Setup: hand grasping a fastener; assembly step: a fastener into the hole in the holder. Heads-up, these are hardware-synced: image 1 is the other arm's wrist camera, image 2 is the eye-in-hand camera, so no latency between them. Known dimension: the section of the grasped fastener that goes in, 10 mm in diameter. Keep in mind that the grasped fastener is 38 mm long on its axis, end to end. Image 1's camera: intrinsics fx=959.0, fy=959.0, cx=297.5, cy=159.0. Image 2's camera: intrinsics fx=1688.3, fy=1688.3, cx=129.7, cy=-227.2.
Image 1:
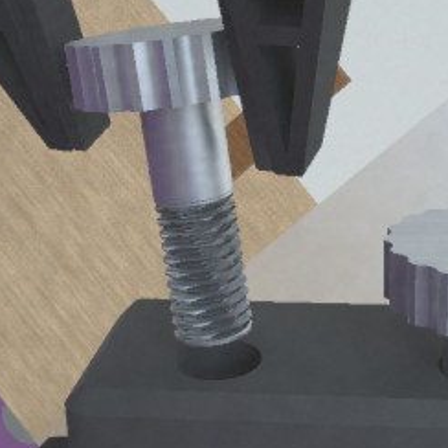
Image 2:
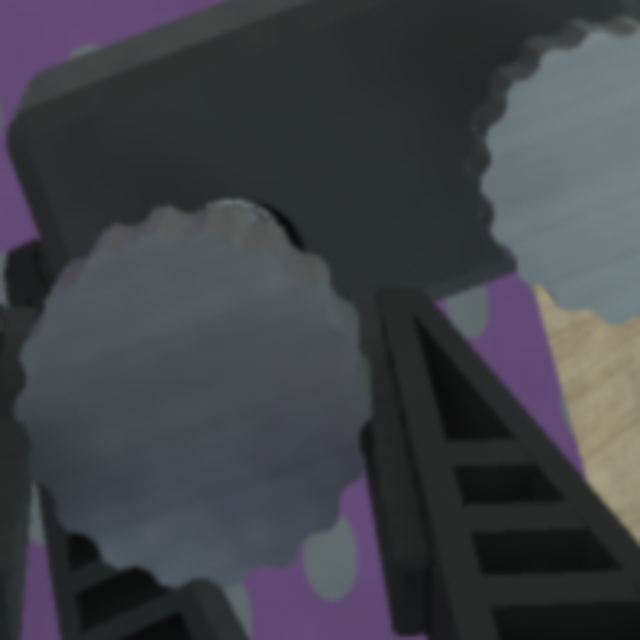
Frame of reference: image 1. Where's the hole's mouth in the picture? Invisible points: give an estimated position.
(218, 358)

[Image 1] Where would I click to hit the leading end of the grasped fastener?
(214, 331)

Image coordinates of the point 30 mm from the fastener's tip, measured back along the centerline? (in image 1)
(178, 96)

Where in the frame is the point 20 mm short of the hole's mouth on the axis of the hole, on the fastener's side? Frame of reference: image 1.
(212, 205)

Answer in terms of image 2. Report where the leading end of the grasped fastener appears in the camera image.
(233, 252)

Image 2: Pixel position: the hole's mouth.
(247, 259)

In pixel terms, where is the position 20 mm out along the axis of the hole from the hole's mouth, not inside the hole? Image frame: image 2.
(259, 331)

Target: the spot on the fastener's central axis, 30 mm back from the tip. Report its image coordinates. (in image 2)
(201, 369)

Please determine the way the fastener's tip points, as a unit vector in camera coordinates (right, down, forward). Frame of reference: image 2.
[0.14, 0.00, 0.99]

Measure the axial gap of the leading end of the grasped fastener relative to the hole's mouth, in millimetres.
2.7 mm

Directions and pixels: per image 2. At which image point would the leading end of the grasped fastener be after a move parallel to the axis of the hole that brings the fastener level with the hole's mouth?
(232, 244)

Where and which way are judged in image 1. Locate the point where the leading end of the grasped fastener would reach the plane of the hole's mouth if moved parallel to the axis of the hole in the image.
(215, 351)

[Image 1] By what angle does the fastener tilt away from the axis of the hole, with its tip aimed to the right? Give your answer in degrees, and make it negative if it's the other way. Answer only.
5.7

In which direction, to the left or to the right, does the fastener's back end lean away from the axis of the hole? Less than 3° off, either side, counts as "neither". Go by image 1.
Left

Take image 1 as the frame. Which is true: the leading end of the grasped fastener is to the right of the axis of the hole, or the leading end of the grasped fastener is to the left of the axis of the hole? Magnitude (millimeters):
Left, 0.4 mm

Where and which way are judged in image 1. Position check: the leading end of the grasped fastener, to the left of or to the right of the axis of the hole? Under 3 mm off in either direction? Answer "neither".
neither

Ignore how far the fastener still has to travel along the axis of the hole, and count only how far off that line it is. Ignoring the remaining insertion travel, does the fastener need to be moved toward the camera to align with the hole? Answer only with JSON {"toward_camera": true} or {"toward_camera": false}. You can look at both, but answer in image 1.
{"toward_camera": true}

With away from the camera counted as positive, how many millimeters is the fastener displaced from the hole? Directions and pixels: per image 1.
1.9 mm

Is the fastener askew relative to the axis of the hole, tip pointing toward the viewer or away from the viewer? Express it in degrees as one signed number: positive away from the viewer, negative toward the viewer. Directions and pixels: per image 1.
-3.4

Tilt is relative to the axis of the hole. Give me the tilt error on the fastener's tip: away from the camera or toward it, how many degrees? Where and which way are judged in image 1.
Toward the camera, 3.4°
